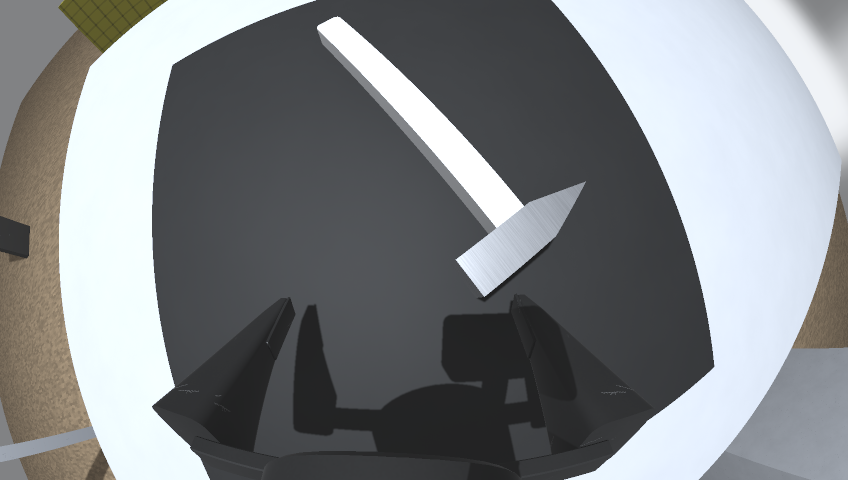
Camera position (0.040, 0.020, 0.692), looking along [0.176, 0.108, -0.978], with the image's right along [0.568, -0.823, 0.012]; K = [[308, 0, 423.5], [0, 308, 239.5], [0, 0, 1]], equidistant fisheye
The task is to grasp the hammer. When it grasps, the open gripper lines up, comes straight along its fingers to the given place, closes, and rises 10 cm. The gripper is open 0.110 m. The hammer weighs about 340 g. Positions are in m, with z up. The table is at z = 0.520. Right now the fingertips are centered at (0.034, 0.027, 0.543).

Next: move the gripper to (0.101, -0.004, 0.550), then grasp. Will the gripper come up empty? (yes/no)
yes
